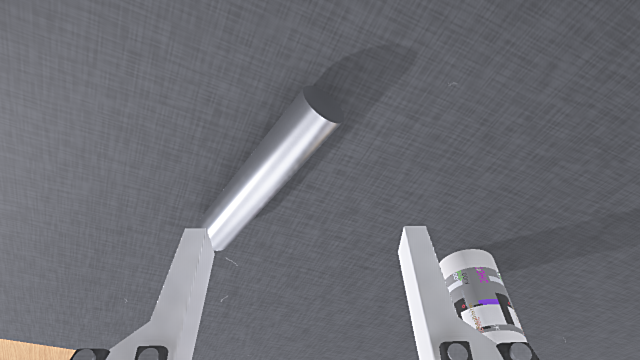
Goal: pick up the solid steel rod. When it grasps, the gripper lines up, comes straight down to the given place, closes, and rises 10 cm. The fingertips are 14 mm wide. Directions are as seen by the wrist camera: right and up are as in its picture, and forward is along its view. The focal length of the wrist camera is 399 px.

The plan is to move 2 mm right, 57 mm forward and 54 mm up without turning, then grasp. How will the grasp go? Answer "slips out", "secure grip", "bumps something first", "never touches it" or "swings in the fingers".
slips out

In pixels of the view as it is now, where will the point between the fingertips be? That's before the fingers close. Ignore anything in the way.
[315, 108]

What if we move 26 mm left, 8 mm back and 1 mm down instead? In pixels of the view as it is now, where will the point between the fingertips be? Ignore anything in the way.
[221, 250]

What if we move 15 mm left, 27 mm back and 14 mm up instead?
[244, 201]

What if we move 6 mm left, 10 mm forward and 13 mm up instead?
[291, 199]

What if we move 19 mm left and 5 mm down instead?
[247, 257]
